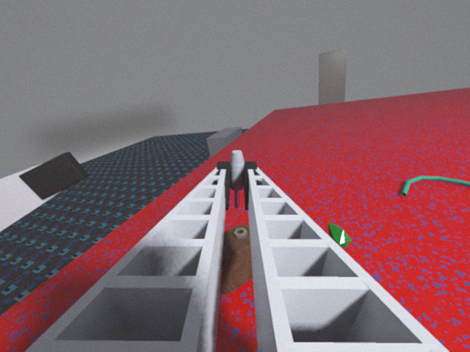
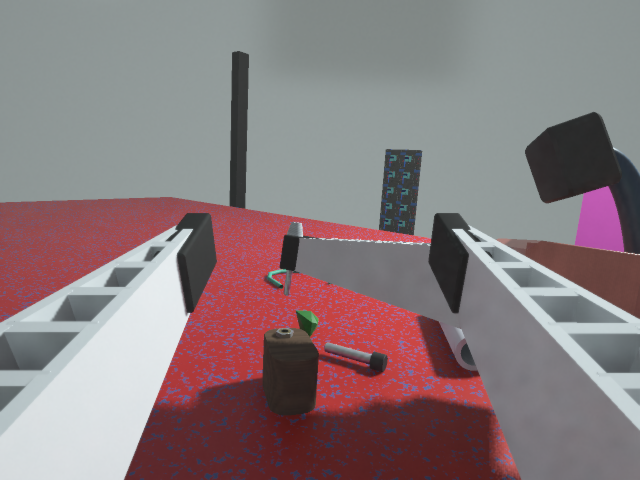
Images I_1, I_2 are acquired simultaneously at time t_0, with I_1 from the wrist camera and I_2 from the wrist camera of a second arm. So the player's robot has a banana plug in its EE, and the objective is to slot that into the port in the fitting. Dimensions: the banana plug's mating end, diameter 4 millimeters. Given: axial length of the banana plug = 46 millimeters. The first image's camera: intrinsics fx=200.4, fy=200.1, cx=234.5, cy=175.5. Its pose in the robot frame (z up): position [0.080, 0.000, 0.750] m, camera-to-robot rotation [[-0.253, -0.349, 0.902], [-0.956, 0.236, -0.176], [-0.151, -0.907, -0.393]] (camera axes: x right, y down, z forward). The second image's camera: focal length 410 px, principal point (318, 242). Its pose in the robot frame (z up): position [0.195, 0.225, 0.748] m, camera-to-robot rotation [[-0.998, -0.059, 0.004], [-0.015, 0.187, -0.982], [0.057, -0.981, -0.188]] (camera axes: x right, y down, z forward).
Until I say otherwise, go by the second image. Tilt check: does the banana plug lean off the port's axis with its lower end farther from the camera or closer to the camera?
Closer
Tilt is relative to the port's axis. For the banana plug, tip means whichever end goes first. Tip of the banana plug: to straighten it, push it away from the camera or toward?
Away
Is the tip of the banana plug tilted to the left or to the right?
The tip is tilted to the left.
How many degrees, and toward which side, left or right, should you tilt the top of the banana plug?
6 degrees, left
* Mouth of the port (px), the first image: (240, 231)
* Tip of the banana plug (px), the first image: (236, 207)
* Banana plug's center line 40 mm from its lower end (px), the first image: (236, 160)
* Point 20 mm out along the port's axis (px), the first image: (236, 211)
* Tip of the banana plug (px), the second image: (286, 295)
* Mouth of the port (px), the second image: (284, 331)
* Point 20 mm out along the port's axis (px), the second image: (286, 301)
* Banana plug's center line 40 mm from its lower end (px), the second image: (295, 232)
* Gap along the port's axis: 24 mm
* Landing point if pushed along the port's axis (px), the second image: (284, 330)
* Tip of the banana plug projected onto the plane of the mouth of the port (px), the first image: (241, 231)
